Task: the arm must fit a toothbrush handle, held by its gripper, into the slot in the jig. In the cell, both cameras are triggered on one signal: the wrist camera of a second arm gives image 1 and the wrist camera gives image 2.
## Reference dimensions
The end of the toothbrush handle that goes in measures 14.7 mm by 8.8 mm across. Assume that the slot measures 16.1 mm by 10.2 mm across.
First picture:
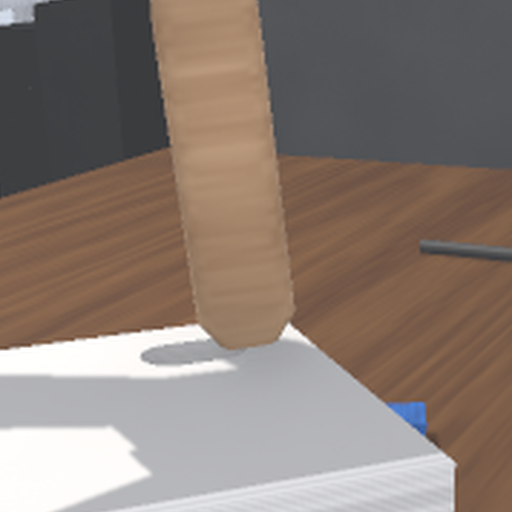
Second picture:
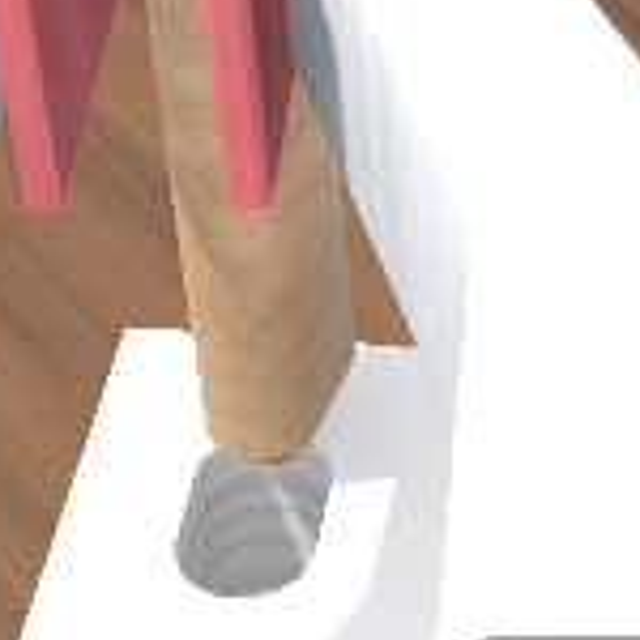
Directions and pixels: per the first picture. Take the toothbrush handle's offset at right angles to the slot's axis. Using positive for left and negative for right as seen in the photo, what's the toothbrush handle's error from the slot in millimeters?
-9 mm
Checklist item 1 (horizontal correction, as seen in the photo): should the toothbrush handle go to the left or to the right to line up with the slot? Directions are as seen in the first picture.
Left
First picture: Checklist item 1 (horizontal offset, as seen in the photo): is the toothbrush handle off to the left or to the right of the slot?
Right
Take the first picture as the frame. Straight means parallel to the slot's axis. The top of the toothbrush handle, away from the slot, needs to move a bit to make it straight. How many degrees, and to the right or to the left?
5° to the right
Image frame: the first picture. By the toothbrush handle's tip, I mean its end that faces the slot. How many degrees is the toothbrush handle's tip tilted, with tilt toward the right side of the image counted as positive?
5°
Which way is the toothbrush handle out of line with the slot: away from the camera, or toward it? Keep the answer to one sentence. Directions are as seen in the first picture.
It is out of line away from the camera.
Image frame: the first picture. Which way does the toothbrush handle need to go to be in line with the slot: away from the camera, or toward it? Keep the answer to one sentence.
It needs to go toward the camera.
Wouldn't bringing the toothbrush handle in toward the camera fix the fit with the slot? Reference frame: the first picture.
Yes
